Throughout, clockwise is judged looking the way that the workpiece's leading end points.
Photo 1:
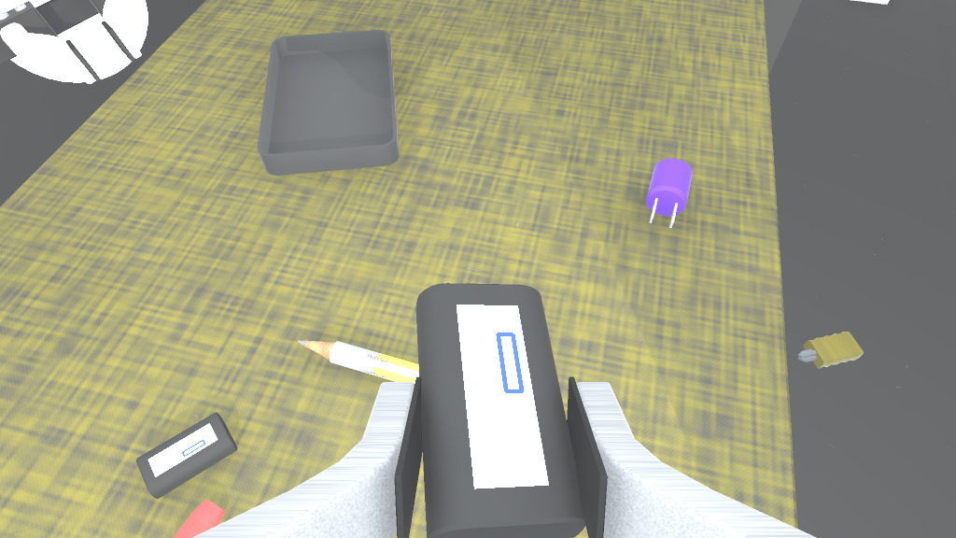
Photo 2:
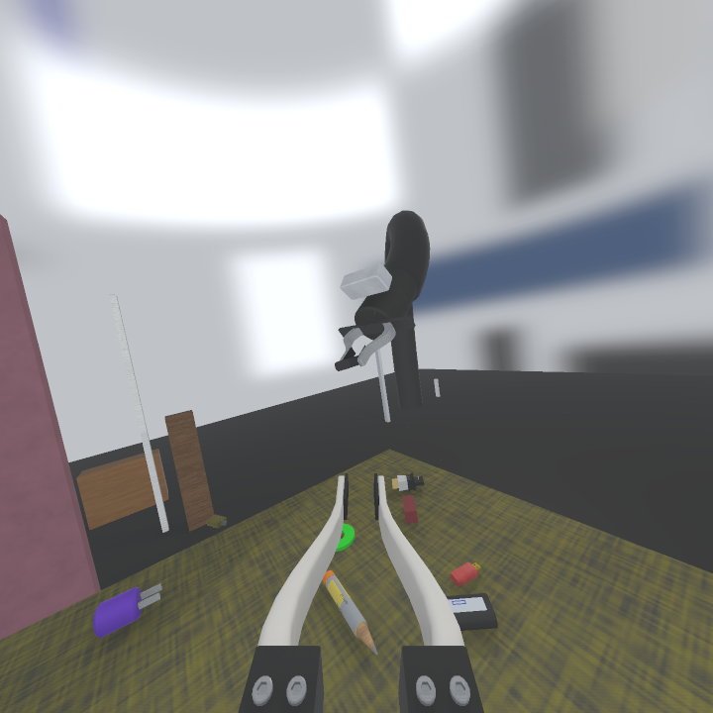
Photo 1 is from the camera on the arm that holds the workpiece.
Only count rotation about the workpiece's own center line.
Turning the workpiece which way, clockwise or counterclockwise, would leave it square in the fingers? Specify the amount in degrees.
counterclockwise, 10 degrees
